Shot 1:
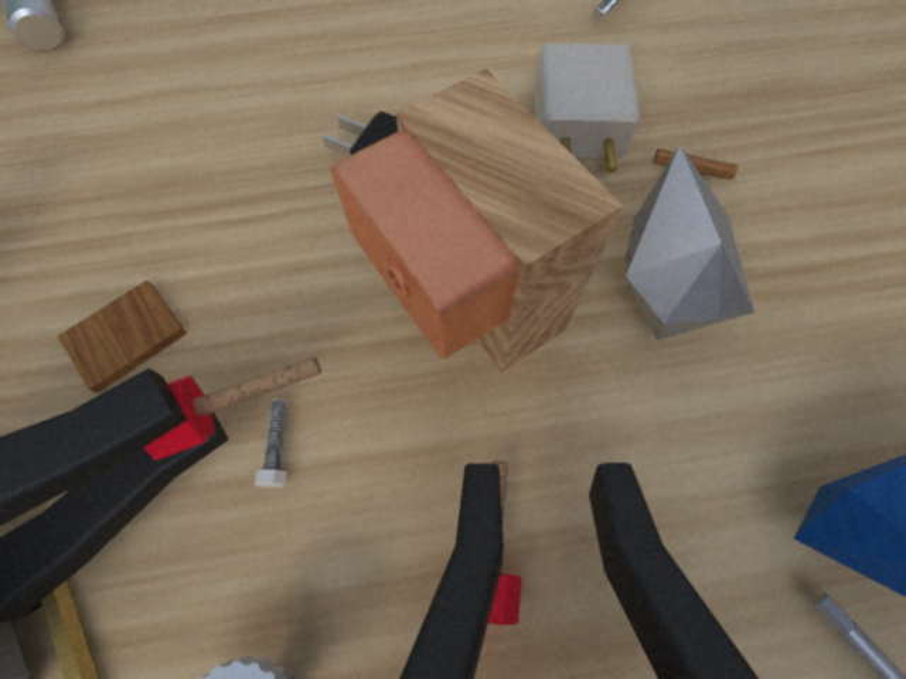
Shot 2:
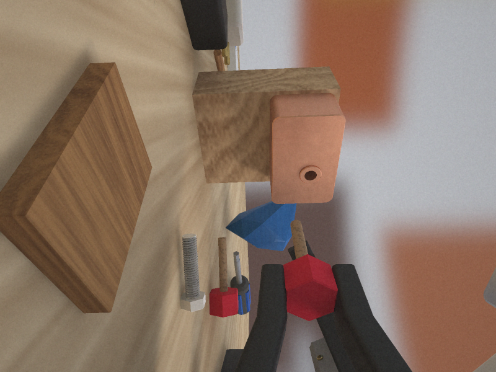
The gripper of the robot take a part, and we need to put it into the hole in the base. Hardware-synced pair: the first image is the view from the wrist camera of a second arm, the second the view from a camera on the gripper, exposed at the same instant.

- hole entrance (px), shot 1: [394, 279]
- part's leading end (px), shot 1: [318, 364]
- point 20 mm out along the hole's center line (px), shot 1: [331, 316]
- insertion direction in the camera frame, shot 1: [0.83, -0.52, 0.21]
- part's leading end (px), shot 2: [295, 224]
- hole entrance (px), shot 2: [310, 175]
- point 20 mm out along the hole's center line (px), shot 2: [316, 201]
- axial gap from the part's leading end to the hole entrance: 30.0 mm
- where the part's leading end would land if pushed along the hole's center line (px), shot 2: [289, 183]
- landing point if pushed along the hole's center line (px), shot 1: [407, 311]

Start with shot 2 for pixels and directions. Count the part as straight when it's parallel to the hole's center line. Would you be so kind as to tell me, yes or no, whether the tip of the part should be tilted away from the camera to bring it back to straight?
No

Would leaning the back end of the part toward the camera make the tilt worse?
Yes

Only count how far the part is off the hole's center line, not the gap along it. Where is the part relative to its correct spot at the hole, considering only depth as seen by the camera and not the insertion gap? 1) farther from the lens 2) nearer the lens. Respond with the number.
1

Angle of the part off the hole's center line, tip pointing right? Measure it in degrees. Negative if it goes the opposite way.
-2

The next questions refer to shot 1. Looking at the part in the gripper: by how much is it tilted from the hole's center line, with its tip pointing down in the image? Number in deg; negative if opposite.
+11

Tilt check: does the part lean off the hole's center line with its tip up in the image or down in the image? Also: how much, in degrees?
down, 11°

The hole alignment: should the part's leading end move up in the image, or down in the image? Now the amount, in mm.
up, 9.7 mm

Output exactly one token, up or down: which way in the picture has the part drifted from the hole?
down
